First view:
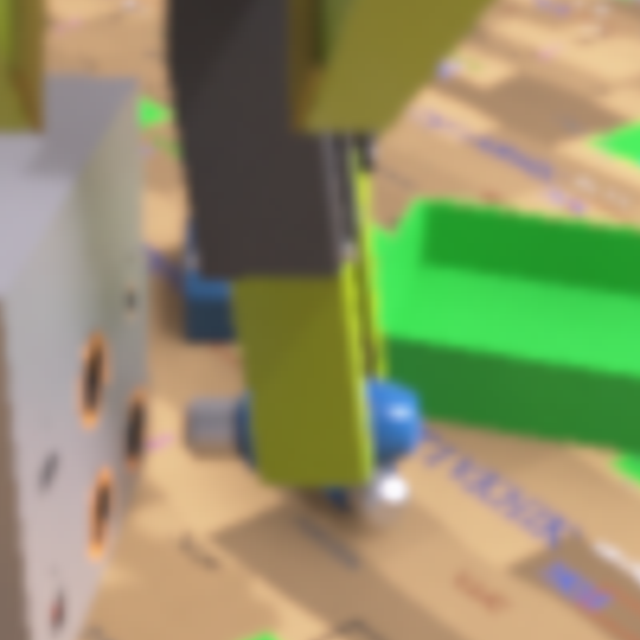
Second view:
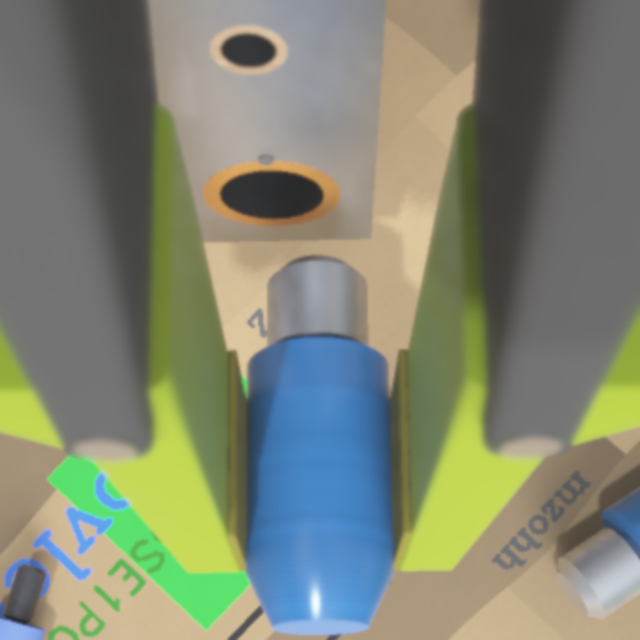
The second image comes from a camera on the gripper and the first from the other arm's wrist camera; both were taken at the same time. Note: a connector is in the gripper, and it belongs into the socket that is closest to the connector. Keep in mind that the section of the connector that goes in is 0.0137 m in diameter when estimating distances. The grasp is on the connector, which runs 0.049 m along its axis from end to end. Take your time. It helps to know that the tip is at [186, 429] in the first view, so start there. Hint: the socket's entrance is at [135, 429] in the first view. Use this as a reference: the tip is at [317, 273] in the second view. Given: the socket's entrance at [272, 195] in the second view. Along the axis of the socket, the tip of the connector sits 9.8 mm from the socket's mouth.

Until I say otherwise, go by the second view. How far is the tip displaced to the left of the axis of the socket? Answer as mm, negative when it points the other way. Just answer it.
-6.0
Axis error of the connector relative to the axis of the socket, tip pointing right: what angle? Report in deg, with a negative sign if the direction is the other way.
1
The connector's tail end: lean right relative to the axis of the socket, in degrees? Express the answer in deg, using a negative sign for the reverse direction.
-1
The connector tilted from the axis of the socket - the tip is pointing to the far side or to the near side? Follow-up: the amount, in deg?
7° to the far side
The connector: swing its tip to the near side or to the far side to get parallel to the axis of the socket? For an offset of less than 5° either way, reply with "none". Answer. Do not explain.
Near side
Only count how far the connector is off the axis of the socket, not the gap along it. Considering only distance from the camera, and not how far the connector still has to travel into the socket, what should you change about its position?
Move it closer to the camera
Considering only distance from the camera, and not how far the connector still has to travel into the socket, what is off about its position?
It is too far from the camera
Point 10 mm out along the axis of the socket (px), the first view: [181, 433]
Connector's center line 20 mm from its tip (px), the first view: [277, 427]
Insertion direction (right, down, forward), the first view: [-0.98, -0.07, 0.18]
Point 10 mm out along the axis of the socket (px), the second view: [273, 268]
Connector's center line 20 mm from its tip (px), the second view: [318, 411]
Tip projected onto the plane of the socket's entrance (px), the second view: [315, 203]
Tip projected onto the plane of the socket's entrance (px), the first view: [141, 424]
